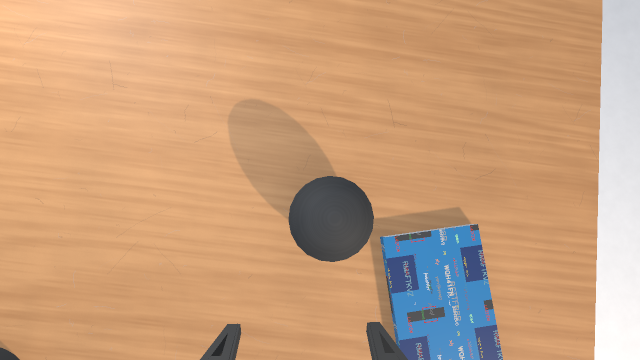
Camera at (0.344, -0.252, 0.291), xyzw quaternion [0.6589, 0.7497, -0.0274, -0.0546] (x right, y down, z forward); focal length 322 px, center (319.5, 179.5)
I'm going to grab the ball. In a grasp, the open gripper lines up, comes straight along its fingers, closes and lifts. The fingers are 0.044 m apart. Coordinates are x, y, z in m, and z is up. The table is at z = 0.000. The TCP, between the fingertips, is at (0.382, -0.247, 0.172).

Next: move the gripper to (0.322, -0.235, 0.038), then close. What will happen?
A finger hits the ball on the way in.

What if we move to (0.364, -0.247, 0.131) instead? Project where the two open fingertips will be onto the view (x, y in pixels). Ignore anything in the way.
(263, 260) and (354, 259)

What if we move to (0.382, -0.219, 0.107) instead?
(315, 293) and (394, 292)

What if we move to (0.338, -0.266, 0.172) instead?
(208, 195) and (329, 196)

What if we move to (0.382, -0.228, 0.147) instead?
(297, 312) and (399, 311)
